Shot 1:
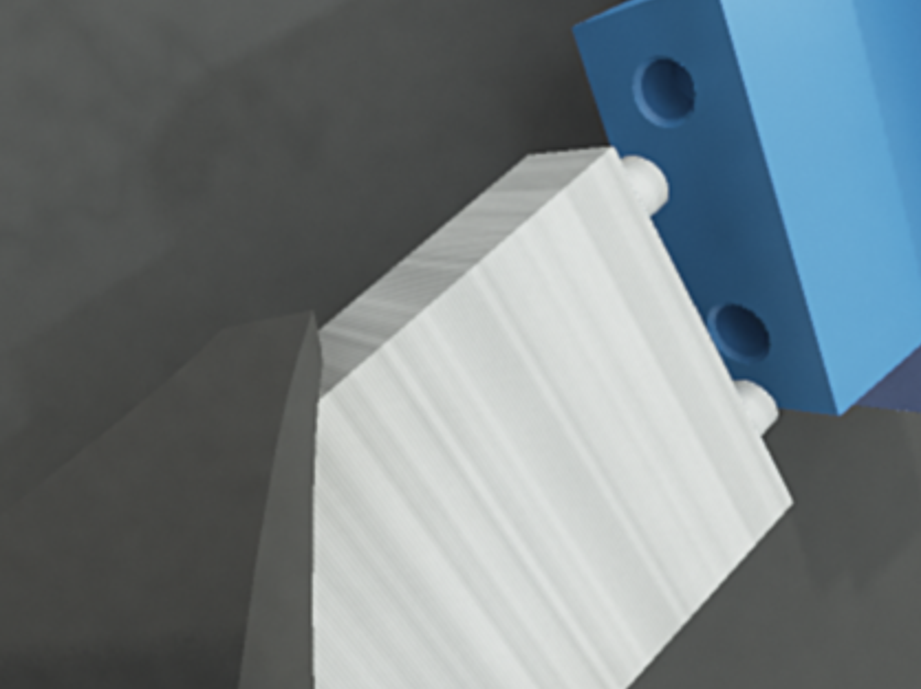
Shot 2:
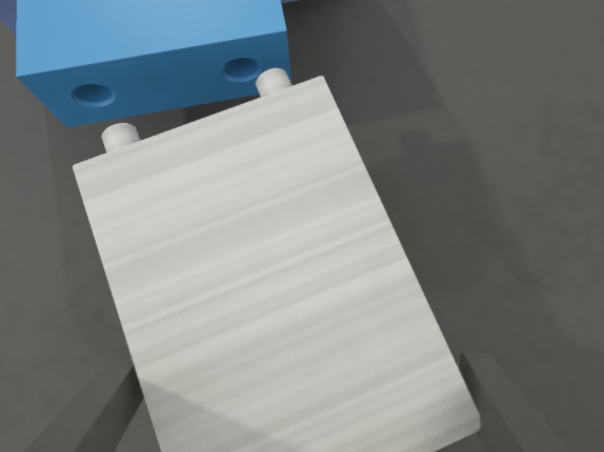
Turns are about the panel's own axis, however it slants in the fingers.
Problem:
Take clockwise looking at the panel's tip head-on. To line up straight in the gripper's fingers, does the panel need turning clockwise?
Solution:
yes
